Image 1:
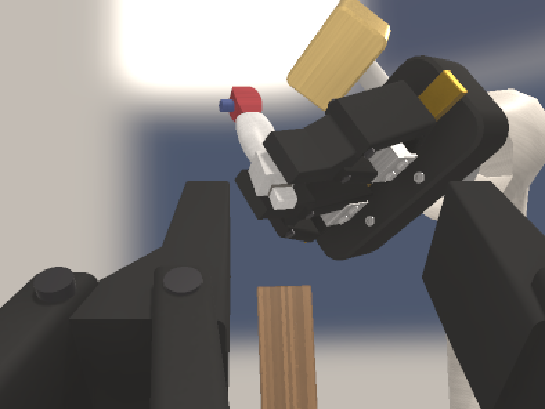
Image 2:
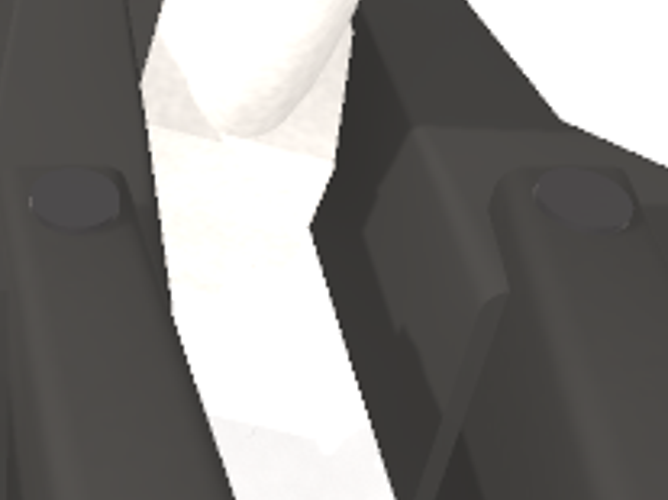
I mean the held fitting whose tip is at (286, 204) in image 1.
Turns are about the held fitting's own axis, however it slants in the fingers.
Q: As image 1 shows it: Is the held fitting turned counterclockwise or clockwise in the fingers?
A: Counterclockwise

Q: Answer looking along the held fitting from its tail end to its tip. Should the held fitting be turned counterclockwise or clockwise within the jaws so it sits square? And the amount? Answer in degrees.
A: 16° counterclockwise

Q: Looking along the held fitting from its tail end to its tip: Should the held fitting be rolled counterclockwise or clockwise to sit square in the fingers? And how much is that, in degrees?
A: 16° counterclockwise
